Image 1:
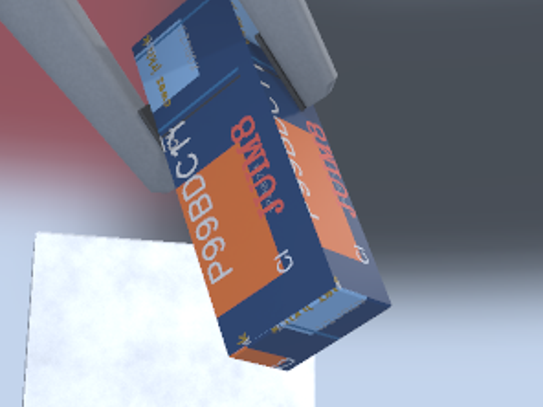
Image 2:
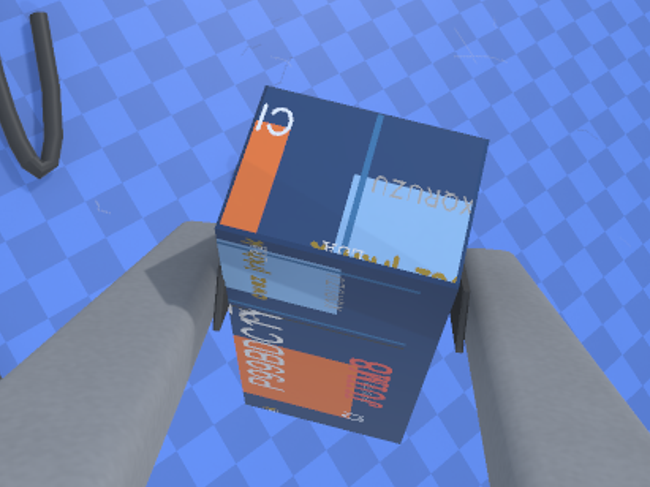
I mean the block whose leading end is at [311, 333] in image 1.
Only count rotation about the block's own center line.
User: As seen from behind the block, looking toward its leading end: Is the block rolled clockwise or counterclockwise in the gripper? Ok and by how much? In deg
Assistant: 9 degrees clockwise
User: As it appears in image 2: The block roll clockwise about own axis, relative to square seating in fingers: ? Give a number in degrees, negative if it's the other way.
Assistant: 9
